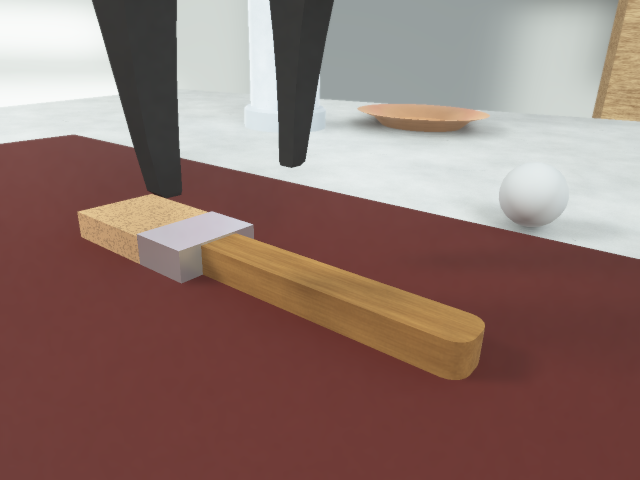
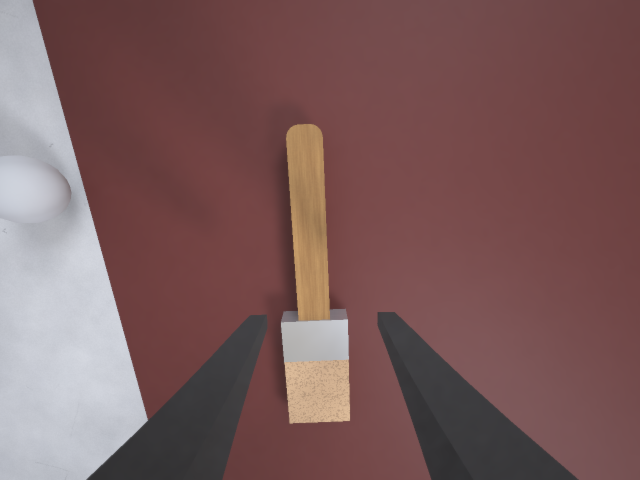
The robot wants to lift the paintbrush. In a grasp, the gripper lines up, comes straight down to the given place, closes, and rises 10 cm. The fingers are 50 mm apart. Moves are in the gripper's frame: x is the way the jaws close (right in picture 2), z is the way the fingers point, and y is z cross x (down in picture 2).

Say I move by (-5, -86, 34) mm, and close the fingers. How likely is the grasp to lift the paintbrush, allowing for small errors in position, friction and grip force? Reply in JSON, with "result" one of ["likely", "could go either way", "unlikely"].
{"result": "could go either way"}

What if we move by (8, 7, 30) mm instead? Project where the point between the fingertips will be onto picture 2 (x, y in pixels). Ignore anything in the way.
(336, 303)
